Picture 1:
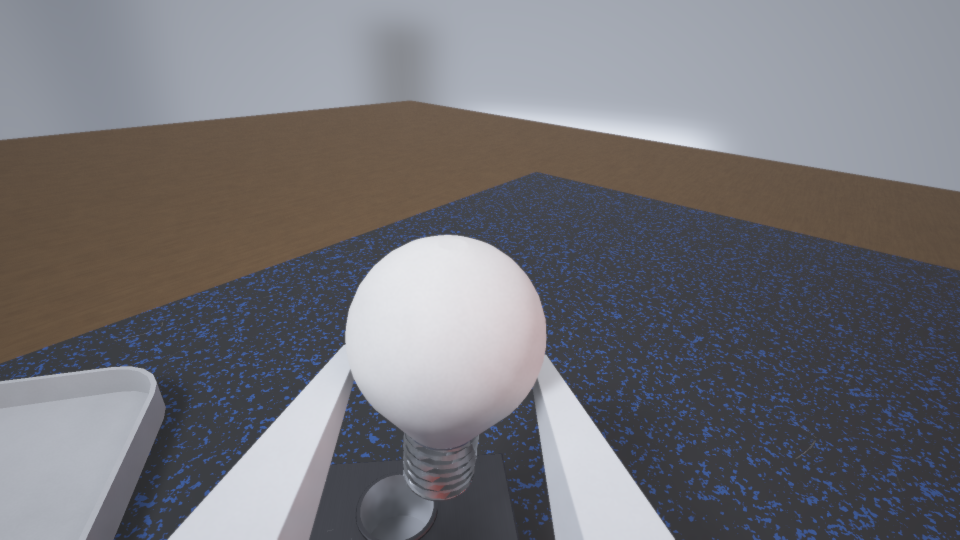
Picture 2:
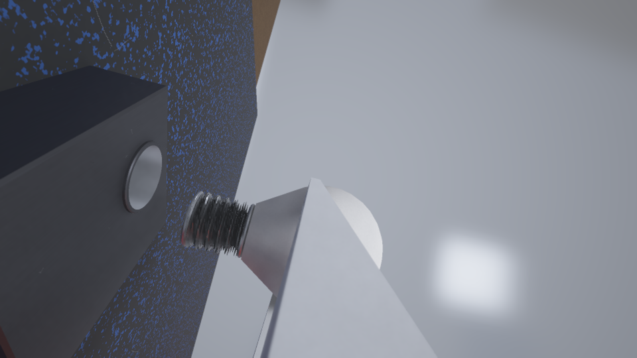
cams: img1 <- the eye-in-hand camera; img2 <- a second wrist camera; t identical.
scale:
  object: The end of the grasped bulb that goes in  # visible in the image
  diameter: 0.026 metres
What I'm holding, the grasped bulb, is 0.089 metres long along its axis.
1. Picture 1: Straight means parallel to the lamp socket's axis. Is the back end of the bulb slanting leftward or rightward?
It slants rightward.

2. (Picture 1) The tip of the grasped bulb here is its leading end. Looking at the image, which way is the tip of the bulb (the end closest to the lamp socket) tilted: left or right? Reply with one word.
left

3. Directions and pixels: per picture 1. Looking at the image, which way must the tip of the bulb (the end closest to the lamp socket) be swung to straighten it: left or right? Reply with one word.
right

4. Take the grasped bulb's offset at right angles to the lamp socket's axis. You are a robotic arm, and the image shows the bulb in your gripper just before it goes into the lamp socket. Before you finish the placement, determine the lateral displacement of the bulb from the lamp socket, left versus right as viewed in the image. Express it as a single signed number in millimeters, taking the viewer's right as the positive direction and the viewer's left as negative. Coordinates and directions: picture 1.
+15.5 mm

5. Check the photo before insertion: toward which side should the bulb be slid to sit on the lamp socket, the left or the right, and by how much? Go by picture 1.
The left, 15.5 mm

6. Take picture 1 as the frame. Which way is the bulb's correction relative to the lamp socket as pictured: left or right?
Left
